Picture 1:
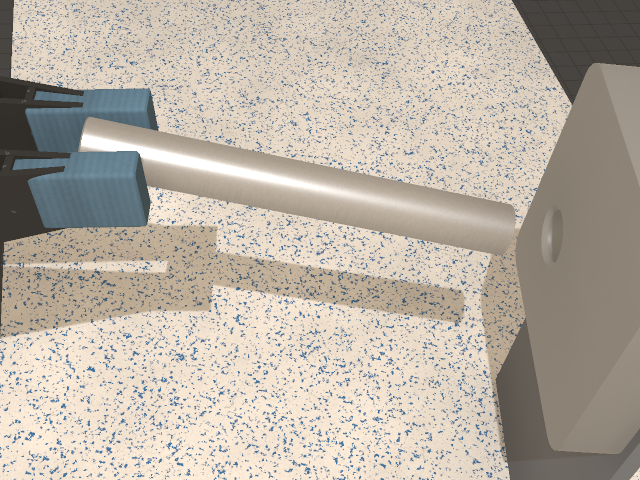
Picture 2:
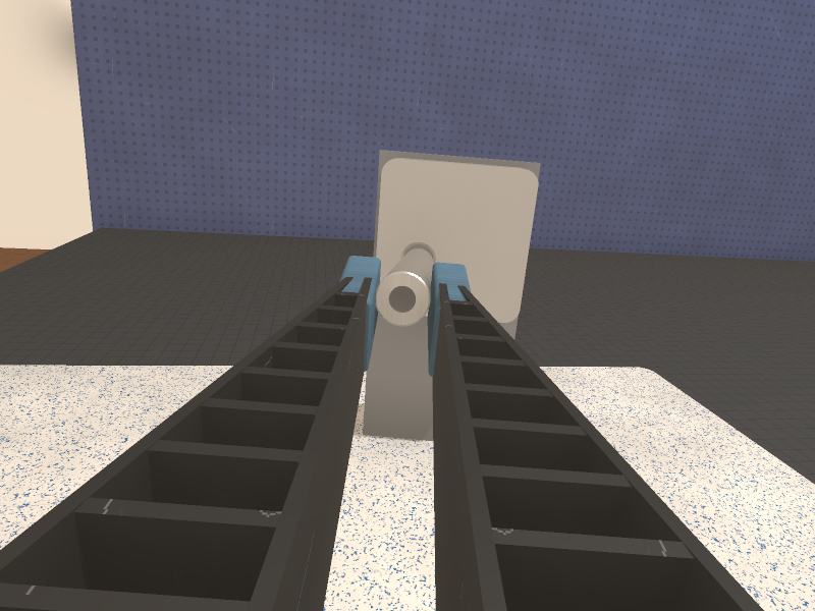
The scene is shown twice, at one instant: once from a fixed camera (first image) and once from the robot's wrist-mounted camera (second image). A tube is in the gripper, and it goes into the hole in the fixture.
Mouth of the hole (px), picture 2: (418, 259)
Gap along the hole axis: 13 mm
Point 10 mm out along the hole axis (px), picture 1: (514, 232)
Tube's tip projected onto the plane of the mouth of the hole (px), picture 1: (552, 233)
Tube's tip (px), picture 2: (418, 263)
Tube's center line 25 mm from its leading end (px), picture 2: (415, 268)

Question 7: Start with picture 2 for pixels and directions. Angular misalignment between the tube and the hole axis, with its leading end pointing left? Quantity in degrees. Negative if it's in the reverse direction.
-1

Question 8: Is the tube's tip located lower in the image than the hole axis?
No
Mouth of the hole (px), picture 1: (551, 235)
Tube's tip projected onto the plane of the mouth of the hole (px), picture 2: (418, 257)
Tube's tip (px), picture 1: (504, 229)
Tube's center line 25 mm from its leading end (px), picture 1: (413, 211)
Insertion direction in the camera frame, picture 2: [0.04, -0.29, 0.96]

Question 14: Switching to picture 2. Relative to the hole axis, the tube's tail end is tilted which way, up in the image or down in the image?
Up

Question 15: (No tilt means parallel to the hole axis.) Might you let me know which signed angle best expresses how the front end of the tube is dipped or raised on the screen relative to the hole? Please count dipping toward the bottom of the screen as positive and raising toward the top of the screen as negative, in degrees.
+8°

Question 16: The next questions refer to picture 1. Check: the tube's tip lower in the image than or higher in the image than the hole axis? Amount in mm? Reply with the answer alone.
1 mm higher

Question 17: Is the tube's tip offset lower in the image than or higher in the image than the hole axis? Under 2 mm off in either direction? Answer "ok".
ok
